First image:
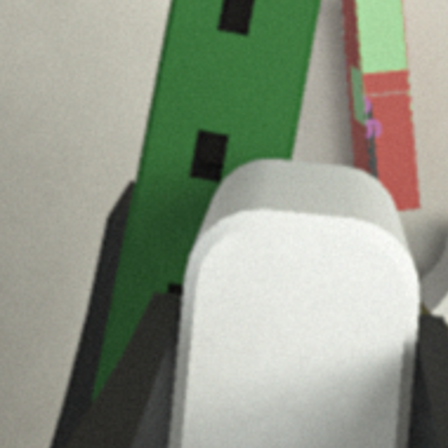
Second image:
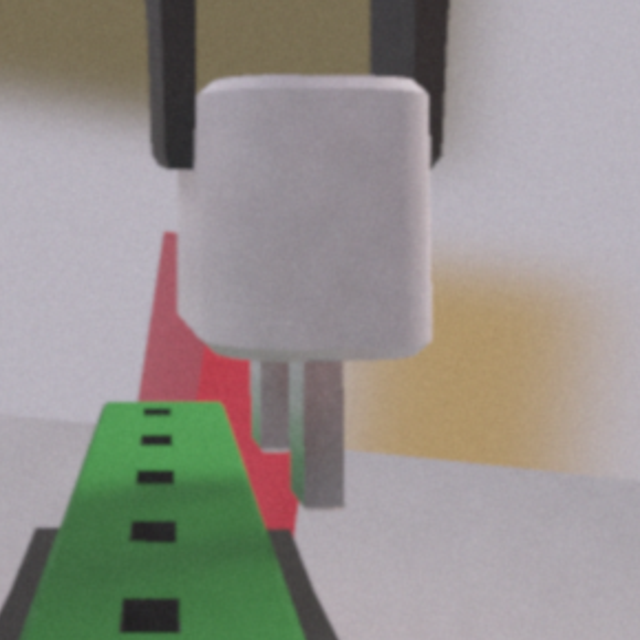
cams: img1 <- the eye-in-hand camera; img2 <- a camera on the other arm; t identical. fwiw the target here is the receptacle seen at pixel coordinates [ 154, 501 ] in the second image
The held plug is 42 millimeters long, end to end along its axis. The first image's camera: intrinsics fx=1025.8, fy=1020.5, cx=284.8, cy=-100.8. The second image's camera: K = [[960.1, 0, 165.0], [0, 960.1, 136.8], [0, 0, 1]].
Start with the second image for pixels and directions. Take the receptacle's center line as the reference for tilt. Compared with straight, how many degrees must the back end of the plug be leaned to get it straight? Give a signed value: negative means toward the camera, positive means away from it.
+2°
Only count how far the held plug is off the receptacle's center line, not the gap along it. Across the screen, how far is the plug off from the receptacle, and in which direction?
15.4 mm to the right
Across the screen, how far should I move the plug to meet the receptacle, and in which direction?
15.4 mm to the left
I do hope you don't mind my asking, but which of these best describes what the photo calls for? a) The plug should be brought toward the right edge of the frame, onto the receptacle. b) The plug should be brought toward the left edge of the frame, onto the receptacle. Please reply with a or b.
b
